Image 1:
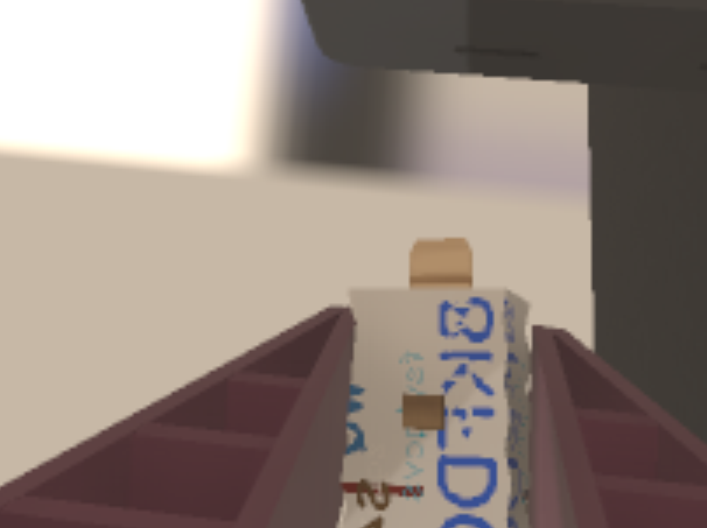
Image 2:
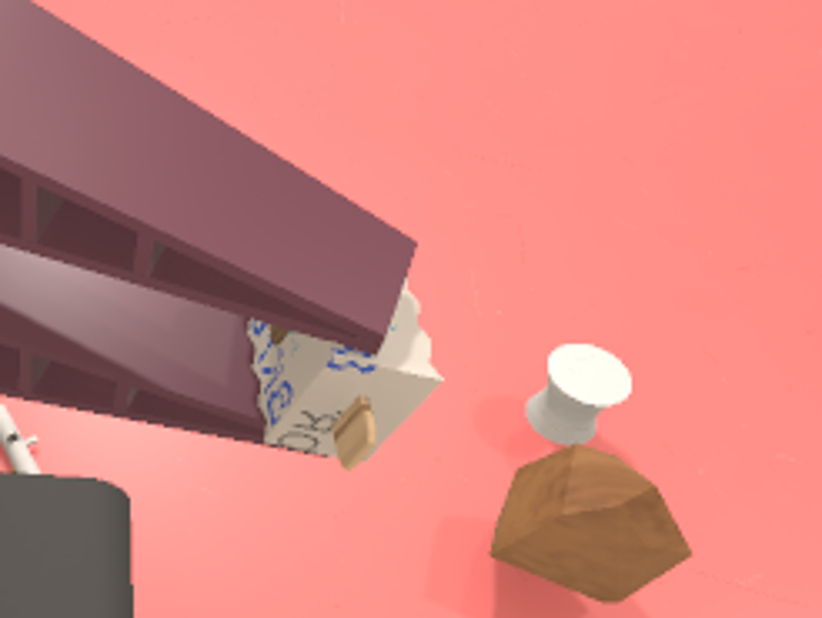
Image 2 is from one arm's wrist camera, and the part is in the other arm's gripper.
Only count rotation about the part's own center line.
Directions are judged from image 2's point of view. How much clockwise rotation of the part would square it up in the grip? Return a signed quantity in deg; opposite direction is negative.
-14.5

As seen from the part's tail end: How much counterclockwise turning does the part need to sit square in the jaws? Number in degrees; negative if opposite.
-14.5
